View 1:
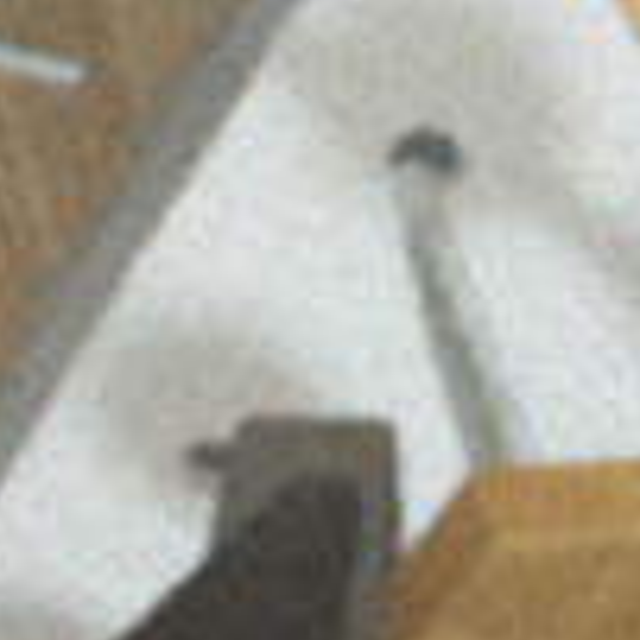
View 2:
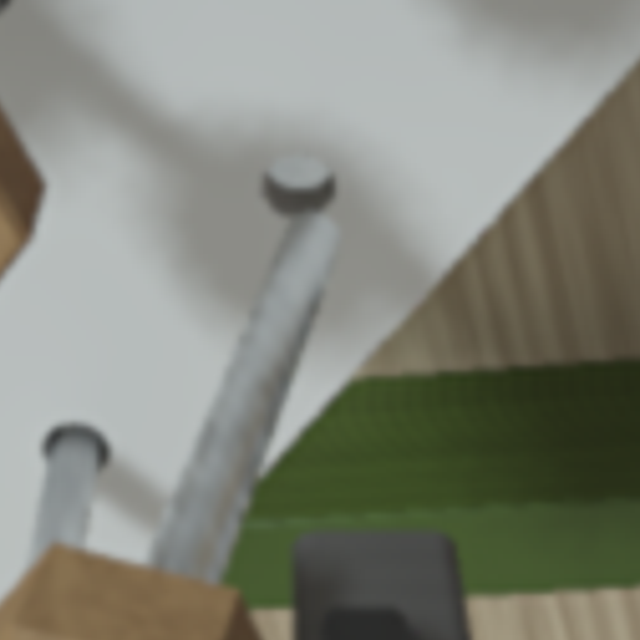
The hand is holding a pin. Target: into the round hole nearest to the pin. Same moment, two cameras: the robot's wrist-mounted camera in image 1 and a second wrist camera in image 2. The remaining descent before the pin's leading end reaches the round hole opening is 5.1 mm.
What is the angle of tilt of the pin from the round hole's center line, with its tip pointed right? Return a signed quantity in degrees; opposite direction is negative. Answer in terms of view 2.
11.4
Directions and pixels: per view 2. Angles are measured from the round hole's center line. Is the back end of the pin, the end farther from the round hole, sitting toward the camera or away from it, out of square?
Toward the camera
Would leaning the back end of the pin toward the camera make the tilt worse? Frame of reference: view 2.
Yes
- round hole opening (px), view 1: (425, 164)
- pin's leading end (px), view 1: (405, 186)
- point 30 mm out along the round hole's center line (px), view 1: (409, 365)
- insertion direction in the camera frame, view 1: [-0.04, -0.42, 0.91]
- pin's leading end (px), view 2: (314, 234)
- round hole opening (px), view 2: (298, 187)
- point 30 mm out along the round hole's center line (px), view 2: (291, 487)
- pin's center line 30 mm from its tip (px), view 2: (204, 515)
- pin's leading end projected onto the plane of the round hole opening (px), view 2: (314, 193)
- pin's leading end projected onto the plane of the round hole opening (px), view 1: (408, 158)
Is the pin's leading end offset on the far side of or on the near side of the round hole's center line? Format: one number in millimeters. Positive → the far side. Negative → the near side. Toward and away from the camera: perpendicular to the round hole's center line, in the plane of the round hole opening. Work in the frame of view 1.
0
